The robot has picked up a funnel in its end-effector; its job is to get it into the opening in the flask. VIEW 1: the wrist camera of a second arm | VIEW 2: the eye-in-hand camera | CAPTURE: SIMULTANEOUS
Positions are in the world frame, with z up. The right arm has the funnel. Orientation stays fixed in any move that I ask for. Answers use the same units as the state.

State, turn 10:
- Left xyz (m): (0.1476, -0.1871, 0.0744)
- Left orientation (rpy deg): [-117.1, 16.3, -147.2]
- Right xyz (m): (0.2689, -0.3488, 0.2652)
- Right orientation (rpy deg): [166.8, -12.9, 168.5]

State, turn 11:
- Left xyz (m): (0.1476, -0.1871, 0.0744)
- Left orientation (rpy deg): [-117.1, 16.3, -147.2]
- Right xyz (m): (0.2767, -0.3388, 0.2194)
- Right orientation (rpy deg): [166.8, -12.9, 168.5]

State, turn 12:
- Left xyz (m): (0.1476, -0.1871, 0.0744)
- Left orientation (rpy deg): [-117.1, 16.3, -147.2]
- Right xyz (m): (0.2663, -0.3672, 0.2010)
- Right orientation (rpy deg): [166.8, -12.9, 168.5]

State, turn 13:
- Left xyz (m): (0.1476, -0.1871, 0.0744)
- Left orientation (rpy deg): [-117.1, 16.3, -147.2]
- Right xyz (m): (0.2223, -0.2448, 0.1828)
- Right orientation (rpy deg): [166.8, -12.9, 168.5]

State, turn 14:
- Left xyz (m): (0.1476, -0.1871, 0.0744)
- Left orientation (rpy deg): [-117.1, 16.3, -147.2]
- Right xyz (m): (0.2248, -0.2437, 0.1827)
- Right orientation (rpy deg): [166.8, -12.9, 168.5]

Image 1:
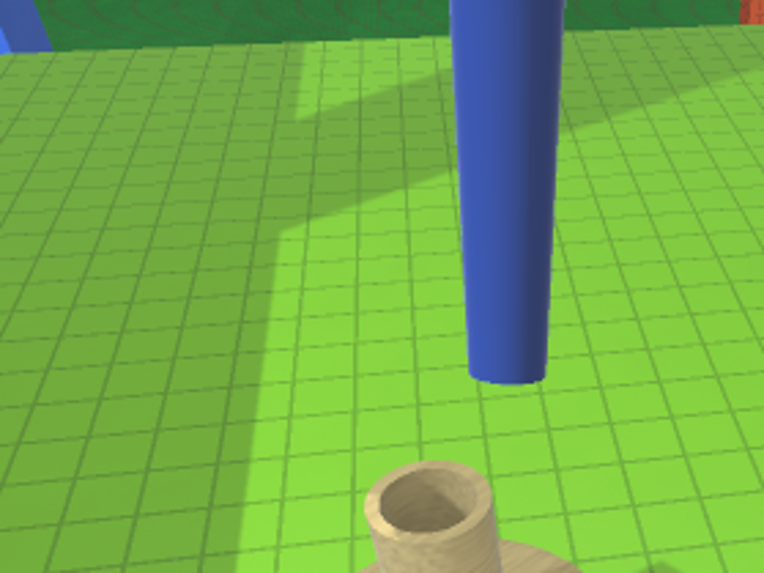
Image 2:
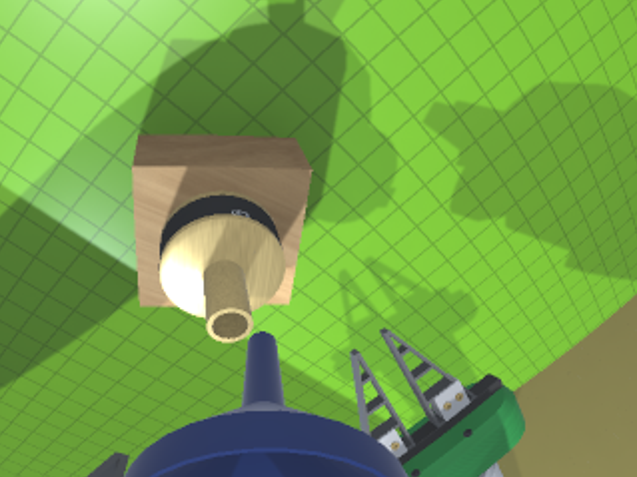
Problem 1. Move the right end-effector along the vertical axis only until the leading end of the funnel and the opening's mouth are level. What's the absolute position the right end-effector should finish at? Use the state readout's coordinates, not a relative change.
(0.2248, -0.2437, 0.1628)
